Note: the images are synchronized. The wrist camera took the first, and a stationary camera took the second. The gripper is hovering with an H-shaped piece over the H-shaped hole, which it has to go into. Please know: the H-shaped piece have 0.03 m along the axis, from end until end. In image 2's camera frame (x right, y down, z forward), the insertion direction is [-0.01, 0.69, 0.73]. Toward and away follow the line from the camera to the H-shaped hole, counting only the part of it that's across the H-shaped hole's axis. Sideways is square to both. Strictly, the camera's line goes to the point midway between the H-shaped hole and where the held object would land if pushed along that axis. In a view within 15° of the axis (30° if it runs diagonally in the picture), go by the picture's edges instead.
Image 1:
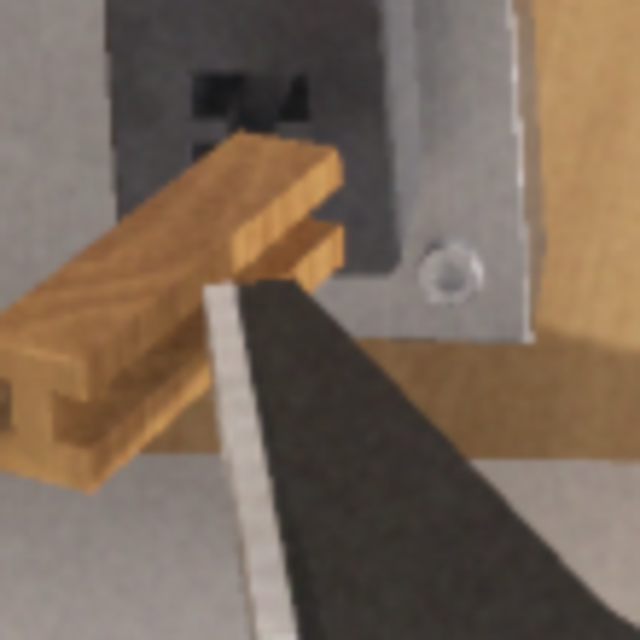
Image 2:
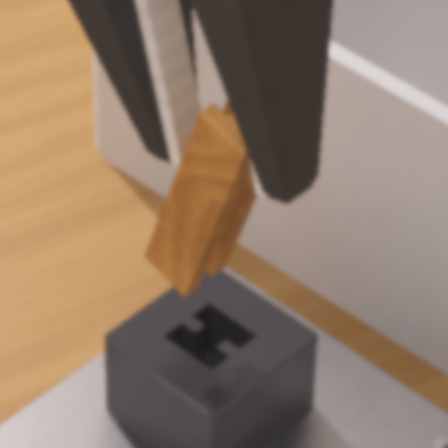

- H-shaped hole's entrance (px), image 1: (249, 133)
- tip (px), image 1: (292, 194)
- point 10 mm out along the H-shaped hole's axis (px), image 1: (220, 197)
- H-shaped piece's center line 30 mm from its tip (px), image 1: (30, 413)
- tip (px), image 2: (184, 262)
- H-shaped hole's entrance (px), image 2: (210, 335)
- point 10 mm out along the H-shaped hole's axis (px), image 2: (211, 276)
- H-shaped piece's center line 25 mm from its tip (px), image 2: (233, 144)
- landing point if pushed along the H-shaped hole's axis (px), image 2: (184, 317)
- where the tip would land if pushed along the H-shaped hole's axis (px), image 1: (315, 134)

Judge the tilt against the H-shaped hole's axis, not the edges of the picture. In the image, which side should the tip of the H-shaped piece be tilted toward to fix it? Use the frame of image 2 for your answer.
Right

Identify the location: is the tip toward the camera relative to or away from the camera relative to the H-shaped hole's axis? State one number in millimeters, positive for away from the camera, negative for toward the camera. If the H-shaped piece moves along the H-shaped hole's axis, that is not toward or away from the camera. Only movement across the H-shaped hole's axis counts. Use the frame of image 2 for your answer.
3.1

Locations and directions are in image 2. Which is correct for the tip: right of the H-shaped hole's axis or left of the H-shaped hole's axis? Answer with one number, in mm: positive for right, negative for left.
-3.3

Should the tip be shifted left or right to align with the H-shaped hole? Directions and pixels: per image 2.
right

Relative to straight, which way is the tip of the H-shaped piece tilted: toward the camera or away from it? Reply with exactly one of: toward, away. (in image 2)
away
